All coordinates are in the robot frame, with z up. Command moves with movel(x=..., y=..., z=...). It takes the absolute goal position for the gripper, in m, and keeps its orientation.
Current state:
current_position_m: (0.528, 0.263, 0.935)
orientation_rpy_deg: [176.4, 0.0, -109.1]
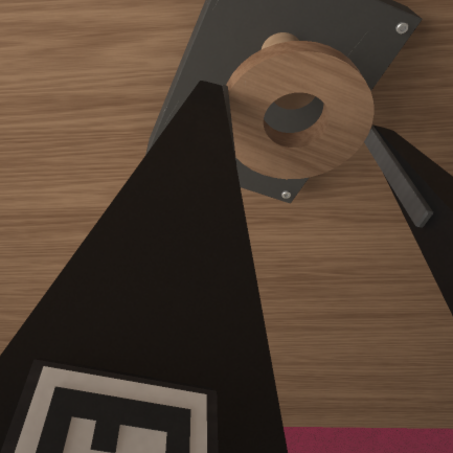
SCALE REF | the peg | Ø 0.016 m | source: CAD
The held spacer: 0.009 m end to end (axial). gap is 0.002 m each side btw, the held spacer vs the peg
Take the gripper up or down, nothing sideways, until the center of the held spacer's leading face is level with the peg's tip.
movel(x=0.528, y=0.263, z=0.929)
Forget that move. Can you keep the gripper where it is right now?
movel(x=0.528, y=0.263, z=0.935)
